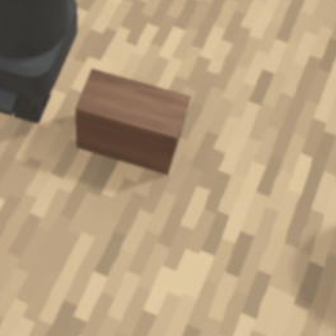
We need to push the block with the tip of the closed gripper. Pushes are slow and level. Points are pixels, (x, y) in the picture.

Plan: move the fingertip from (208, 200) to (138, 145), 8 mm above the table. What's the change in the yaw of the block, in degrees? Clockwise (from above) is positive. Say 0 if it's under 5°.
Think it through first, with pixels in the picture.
In the picture, it goes mostly left.
The center of mass is at (130, 123). Projected to the push's height, it's at (129, 137).
The push's line passes through the center of mass.
Pushing left, through the center of mass, slides it with almost no turn.
Answer: 0
